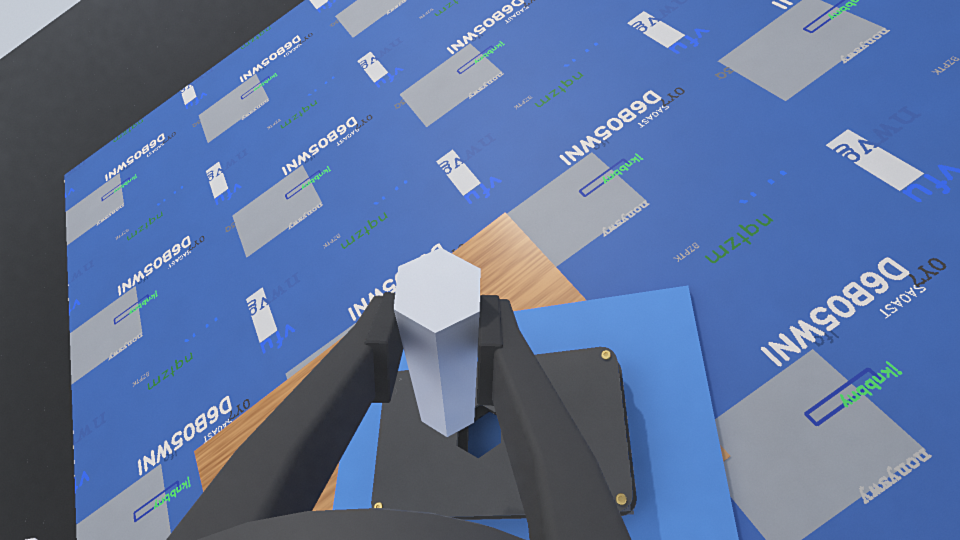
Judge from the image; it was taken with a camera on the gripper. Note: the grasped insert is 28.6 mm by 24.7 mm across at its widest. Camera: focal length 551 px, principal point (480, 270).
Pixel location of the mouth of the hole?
(478, 430)
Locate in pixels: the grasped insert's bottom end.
(448, 406)
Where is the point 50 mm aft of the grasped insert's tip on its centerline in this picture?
(445, 370)
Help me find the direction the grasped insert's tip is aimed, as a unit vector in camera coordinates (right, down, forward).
[-0.02, 0.51, 0.86]
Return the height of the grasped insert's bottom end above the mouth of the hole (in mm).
51.0 mm
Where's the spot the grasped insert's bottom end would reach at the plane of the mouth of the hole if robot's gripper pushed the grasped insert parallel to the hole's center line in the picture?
(485, 432)
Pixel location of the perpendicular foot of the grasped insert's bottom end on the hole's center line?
(441, 404)
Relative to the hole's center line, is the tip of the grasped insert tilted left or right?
left
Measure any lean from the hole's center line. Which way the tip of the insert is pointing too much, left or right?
It points too much to the left.
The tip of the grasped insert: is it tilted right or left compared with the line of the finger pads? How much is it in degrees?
0 degrees
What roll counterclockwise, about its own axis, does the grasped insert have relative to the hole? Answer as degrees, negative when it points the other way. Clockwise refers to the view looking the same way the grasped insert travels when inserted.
0
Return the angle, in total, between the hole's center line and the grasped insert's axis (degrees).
22 degrees
